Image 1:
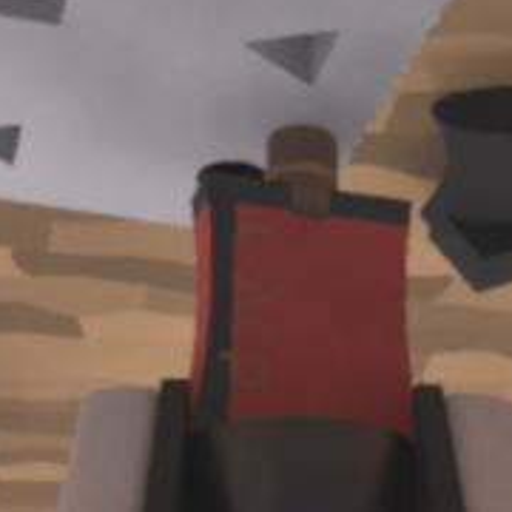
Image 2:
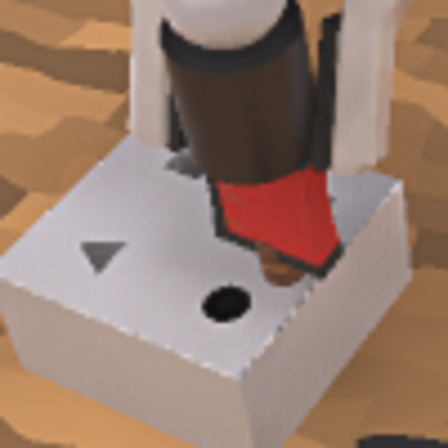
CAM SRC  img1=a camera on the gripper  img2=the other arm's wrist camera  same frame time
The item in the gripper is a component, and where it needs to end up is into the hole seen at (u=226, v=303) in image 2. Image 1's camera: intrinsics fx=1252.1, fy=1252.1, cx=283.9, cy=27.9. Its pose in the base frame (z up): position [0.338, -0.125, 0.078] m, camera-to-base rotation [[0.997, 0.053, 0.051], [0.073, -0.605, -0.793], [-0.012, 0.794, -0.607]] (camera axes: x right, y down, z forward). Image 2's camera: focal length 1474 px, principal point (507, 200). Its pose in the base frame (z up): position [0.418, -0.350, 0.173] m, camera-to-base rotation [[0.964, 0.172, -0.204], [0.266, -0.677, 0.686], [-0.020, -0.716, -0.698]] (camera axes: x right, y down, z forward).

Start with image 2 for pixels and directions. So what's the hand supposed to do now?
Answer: Tilt the component's rear end 3 deg away from the viewer, pivoting on its leading end. Shift the component 9 mm to the left and 4 mm toward the viewer. Then push it straight in.
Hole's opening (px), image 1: (233, 179)
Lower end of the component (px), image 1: (301, 141)
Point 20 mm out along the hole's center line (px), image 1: (224, 385)
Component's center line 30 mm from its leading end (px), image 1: (300, 488)
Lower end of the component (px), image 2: (285, 270)
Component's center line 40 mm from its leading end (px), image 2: (239, 63)
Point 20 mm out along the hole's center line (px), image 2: (203, 202)
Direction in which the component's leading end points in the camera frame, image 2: [0.03, 0.68, 0.73]
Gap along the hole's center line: 0 mm
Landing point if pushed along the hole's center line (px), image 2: (285, 272)
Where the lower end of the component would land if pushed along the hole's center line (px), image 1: (301, 138)
